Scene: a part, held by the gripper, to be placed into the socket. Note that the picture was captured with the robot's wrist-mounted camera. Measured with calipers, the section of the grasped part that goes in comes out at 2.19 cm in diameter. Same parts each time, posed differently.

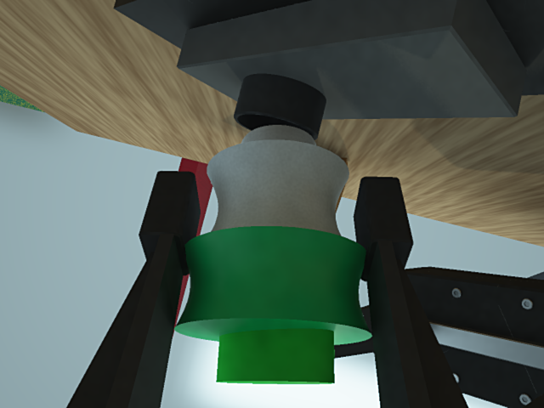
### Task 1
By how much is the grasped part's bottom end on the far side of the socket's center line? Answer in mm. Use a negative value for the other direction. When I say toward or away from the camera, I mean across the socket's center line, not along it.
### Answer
-0.2

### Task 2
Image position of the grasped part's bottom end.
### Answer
(278, 144)

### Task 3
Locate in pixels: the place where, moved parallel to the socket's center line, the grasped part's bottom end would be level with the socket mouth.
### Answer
(282, 130)

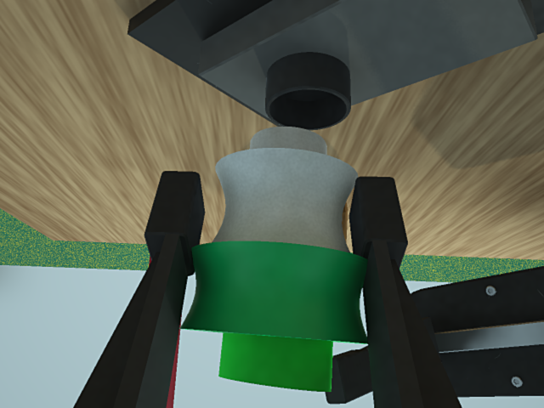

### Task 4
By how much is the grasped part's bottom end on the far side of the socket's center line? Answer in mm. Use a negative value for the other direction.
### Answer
-0.9

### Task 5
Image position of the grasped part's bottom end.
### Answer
(288, 142)

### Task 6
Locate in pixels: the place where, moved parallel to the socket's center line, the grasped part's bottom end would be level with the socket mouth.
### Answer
(289, 109)

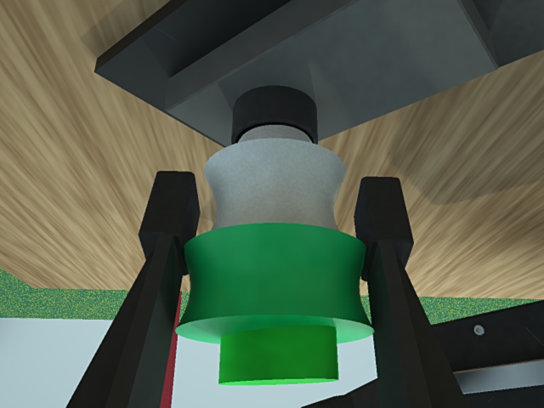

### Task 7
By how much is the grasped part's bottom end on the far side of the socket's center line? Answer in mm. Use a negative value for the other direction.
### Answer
0.0

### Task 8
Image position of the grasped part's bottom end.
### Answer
(275, 145)

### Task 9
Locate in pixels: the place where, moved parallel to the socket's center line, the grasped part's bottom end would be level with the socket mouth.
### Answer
(275, 144)

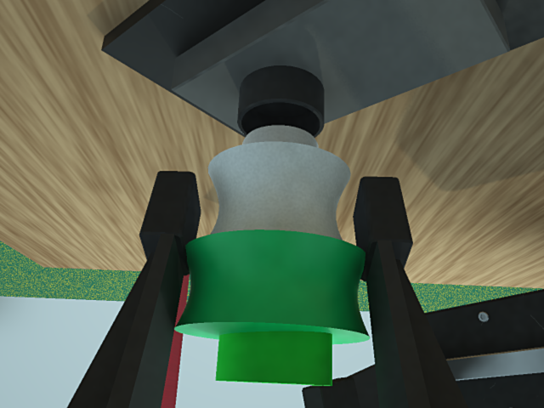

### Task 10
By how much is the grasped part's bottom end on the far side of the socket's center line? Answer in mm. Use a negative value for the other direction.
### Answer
2.0

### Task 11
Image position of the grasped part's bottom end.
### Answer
(280, 144)

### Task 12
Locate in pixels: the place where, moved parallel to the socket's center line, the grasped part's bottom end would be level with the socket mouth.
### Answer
(280, 128)

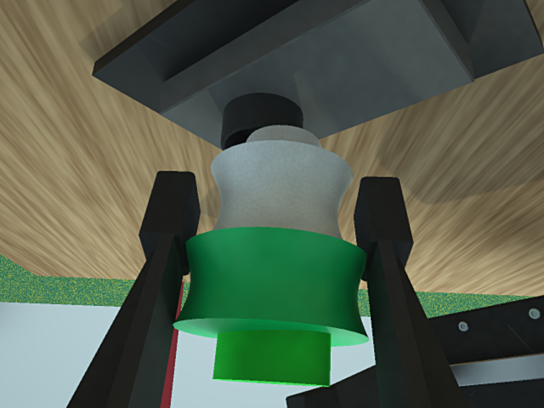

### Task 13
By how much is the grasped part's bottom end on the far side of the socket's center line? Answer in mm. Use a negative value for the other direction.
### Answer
-7.1

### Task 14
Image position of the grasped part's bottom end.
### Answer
(283, 144)

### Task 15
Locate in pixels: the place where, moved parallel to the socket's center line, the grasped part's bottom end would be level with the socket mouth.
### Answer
(284, 136)
